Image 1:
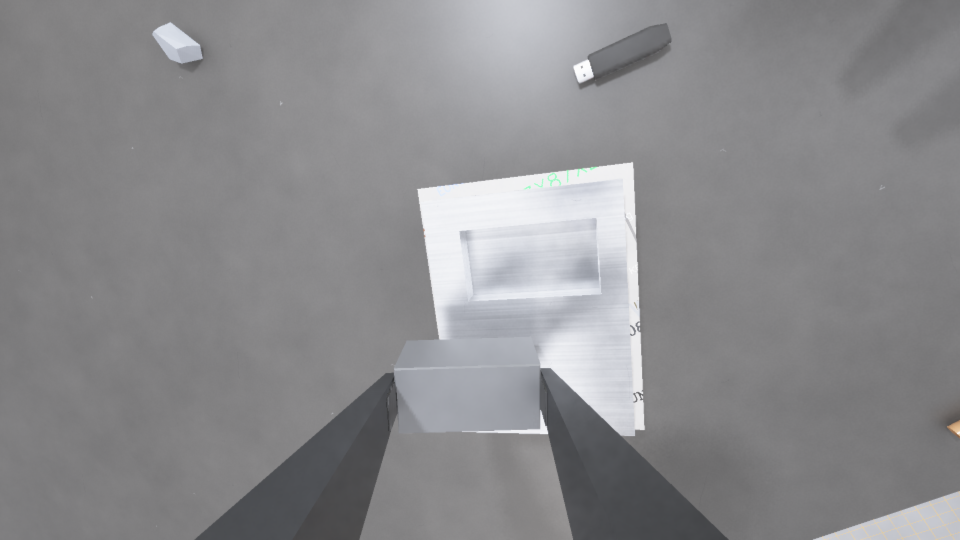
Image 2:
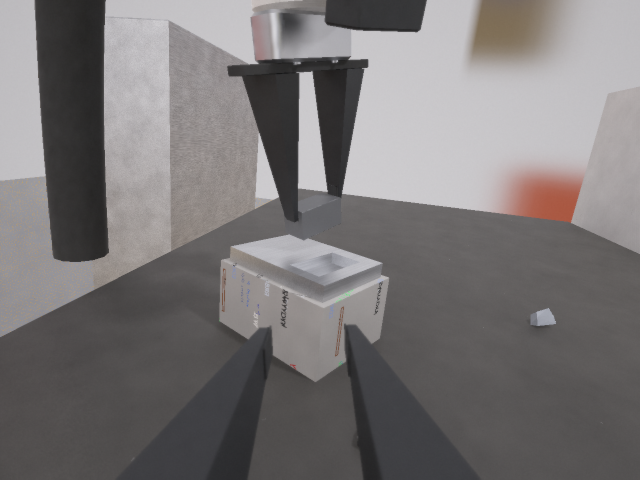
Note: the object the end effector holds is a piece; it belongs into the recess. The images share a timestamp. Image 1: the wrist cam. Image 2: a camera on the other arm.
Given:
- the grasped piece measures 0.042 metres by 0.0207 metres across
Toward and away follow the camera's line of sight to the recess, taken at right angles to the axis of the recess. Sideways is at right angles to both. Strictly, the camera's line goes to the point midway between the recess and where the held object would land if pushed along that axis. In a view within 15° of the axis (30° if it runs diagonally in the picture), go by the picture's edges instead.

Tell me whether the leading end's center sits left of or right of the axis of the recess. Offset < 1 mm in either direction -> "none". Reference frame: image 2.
left
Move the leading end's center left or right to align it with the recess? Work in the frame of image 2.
right
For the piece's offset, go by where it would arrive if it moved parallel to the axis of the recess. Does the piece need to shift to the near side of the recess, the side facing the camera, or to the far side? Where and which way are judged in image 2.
near
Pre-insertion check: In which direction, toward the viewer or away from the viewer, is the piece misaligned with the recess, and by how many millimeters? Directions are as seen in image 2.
Away from the viewer, 37 mm
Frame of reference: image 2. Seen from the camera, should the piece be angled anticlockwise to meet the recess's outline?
Yes
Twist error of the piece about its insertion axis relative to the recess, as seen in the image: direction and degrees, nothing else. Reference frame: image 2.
clockwise 5°
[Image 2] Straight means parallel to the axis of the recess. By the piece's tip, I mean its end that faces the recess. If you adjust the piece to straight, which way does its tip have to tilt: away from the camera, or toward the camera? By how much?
Toward the camera, 10 degrees
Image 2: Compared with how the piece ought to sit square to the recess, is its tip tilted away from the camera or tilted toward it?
Away from the camera
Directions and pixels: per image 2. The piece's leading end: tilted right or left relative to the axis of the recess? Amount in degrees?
8° right
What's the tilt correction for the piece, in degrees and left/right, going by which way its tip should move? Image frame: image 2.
8° left
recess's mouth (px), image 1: [528, 261]
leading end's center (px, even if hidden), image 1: [470, 366]
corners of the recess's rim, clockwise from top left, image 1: [459, 230], [596, 217], [601, 294], [468, 301]
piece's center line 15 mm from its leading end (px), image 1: [468, 387]
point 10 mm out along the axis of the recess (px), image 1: [525, 267]
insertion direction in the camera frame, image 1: [0.21, -0.22, 0.95]
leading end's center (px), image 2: [314, 228]
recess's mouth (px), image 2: [326, 263]
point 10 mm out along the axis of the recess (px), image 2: [327, 250]
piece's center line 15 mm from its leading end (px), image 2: [313, 210]
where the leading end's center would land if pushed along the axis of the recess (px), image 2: [312, 246]
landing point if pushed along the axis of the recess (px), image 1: [479, 348]
